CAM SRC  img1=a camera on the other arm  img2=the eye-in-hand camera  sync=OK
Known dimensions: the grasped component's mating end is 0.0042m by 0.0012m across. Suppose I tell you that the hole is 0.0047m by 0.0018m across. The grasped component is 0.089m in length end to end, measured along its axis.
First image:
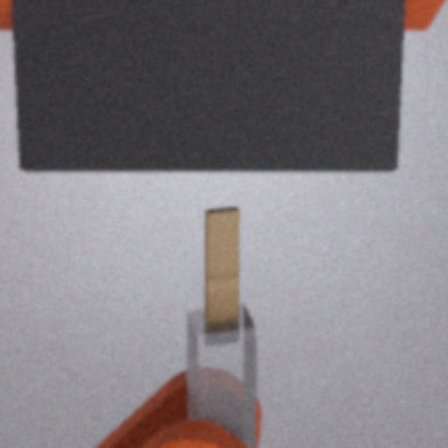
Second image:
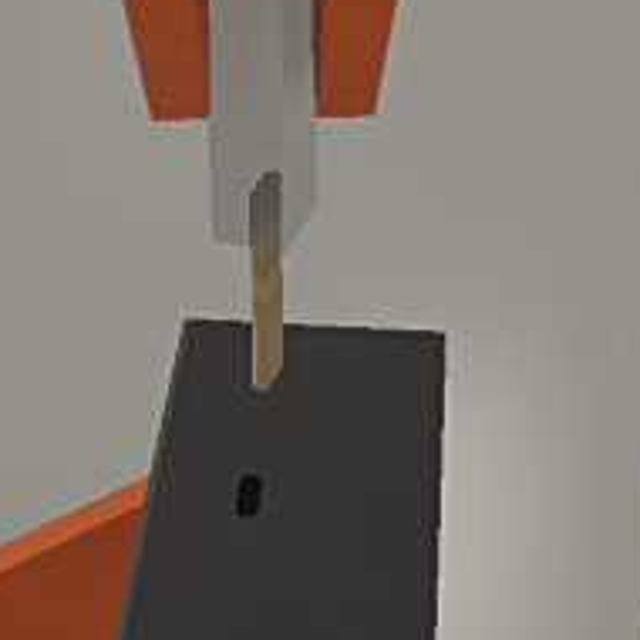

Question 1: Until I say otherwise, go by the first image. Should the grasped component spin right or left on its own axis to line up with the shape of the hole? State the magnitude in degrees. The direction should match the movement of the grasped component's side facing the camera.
Left, 14.6 degrees
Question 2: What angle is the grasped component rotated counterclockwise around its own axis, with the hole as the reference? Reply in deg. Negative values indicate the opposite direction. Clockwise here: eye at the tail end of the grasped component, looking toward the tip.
-14.6
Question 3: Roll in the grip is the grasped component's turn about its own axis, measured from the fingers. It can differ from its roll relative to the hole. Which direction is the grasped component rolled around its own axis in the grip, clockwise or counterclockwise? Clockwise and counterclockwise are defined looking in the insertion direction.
Clockwise
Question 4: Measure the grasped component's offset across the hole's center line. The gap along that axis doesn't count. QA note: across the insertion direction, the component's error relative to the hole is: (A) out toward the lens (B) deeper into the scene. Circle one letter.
B
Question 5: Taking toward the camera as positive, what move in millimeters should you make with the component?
1.2 mm
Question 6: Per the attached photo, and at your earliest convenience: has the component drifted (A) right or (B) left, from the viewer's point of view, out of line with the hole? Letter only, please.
A
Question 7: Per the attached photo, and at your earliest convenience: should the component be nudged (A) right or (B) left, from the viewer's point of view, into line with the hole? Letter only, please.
B
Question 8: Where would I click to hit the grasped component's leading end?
(222, 209)
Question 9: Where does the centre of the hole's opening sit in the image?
(185, 145)
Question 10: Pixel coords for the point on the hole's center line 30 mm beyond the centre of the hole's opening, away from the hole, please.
(186, 383)
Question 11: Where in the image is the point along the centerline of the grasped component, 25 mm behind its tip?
(221, 402)
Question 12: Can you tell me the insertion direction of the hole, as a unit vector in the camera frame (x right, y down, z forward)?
[0.00, -0.96, -0.28]
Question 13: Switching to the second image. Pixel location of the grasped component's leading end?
(268, 374)
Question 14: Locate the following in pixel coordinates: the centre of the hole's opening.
(249, 495)
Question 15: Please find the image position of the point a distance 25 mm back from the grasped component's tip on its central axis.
(262, 87)
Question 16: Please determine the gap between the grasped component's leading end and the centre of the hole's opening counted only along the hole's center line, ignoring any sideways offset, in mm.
8.4 mm
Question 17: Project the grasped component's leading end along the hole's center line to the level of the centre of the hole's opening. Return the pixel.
(270, 460)
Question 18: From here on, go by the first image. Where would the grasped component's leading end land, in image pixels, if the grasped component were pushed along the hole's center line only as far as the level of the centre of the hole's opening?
(222, 140)
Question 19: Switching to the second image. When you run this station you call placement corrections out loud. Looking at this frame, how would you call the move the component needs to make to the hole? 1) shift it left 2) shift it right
1
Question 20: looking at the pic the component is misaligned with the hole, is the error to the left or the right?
to the right
